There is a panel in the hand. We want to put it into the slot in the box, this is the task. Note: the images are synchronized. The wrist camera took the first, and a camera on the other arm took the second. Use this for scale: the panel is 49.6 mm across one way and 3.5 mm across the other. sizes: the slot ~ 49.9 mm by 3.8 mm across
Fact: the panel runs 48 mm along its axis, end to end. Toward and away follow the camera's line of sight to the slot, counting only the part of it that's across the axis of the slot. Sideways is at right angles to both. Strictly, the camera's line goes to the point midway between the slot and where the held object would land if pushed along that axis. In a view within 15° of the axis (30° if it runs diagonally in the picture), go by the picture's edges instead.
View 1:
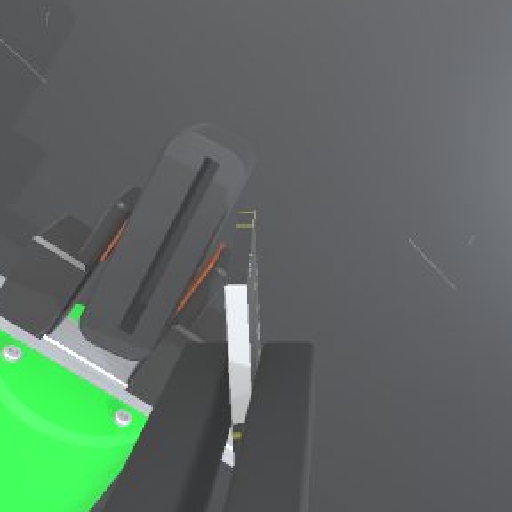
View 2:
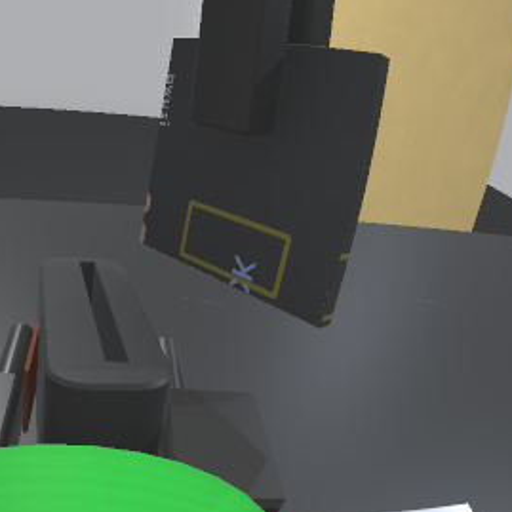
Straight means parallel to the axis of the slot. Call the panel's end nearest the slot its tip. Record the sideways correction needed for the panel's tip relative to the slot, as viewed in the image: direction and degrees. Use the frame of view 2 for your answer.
Right, 4°

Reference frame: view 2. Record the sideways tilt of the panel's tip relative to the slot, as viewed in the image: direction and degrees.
Left, 4°

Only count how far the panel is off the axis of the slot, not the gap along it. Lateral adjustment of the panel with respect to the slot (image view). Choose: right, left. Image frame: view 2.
Left

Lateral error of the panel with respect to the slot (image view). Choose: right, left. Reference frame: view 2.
Right

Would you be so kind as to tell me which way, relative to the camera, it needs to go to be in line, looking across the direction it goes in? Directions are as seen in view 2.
Toward the camera

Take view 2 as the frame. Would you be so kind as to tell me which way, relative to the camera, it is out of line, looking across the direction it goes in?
Away from the camera
